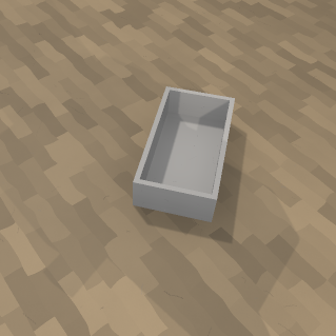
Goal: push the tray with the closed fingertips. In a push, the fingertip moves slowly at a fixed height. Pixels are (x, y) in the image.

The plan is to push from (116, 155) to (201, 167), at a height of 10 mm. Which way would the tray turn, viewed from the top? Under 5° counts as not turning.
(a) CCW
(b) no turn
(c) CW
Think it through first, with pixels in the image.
In the image, it goes mostly right.
The center of mass is at (186, 151).
The push's line passes below the center of mass.
Pushing right, below the center of mass, turns it counterclockwise.
Answer: a
